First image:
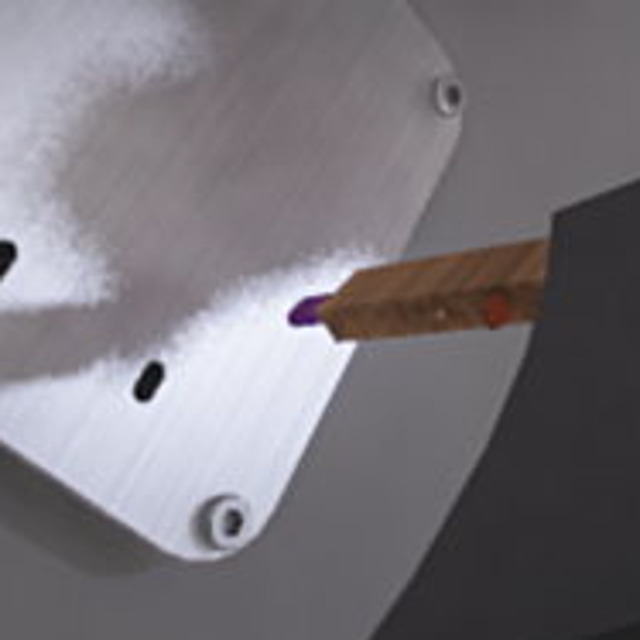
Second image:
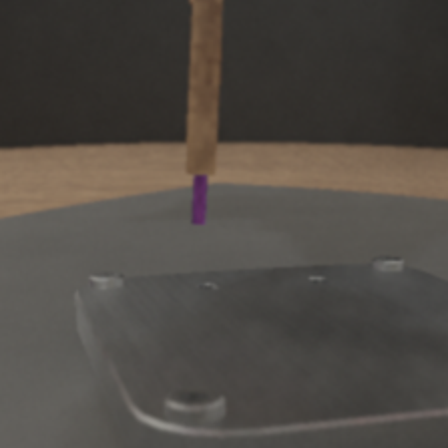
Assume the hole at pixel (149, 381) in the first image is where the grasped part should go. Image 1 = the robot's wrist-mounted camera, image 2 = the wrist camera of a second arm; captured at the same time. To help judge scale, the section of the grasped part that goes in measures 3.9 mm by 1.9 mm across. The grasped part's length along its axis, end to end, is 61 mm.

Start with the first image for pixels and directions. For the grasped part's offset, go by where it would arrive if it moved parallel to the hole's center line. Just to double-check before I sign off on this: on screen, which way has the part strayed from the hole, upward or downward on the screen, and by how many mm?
Upward, 5.6 mm
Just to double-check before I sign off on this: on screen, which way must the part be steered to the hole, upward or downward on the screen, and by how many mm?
Downward, 5.6 mm
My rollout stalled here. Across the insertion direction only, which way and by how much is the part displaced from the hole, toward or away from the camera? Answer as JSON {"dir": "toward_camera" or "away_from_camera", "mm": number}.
{"dir": "away_from_camera", "mm": 9.0}
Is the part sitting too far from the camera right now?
Yes
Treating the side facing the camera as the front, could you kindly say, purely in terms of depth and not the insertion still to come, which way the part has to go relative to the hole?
Toward the front
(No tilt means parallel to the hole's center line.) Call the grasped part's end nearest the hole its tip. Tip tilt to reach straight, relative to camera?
5° toward the camera.
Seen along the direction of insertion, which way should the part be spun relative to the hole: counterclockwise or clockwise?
It should be spun counterclockwise.
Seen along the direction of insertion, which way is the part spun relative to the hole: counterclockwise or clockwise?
It's spun clockwise.
